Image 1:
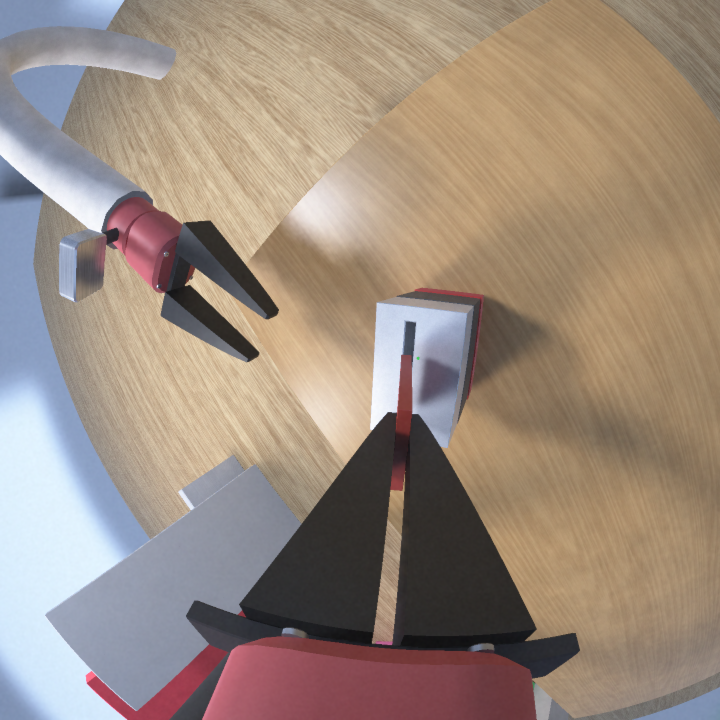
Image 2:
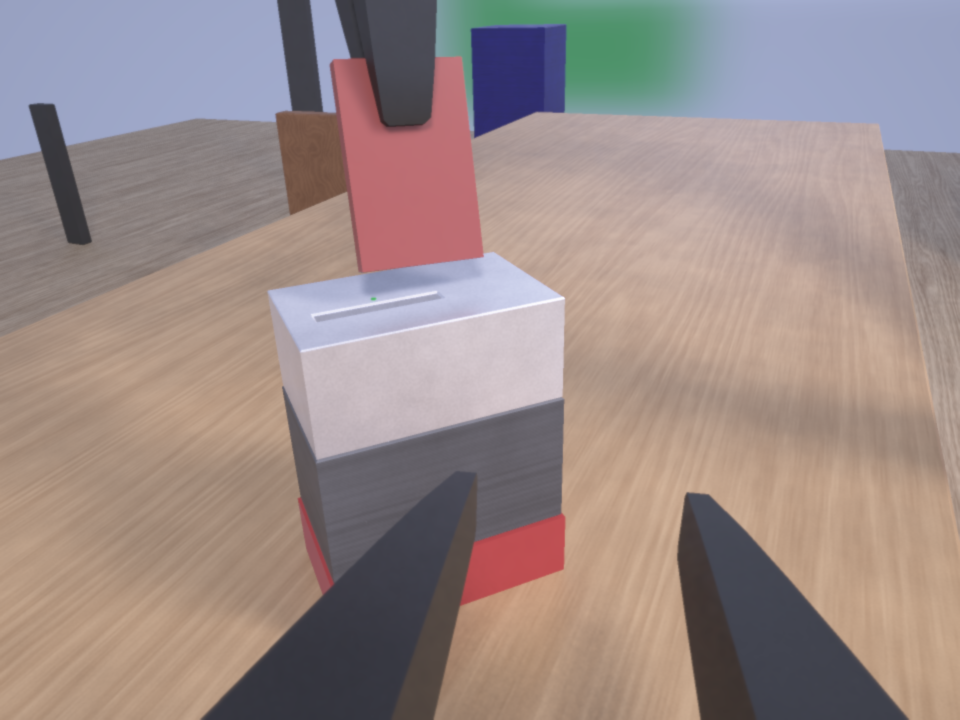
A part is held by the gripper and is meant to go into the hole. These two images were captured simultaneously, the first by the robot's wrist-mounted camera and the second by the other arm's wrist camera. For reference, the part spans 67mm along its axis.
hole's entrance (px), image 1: (408, 356)
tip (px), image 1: (403, 388)
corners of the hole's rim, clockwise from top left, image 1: (405, 321), (415, 322), (409, 389), (400, 388)
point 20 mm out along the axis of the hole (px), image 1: (397, 365)
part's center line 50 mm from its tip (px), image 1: (401, 432)
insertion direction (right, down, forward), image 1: [0.43, -0.27, 0.87]
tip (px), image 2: (422, 264)
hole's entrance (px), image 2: (379, 305)
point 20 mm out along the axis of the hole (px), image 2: (373, 249)
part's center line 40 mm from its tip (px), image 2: (407, 145)
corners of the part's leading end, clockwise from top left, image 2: (358, 272), (477, 257), (484, 257), (362, 272)
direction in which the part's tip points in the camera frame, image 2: [0.11, 0.98, 0.17]
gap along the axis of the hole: 11.1 mm
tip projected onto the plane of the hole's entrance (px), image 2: (424, 295)
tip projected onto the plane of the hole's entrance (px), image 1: (408, 382)

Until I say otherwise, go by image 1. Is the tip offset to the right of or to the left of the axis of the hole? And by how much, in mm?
right, 1.4 mm

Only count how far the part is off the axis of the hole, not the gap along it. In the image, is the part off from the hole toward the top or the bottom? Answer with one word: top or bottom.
bottom

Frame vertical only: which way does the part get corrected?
Toward the top

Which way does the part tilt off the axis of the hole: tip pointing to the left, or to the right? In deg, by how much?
left, 17.1 degrees

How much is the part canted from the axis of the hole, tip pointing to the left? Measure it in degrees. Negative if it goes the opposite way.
17.1

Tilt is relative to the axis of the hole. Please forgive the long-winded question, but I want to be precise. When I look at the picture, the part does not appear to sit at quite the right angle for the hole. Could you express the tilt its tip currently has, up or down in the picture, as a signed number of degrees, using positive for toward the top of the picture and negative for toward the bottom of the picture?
+3.0°
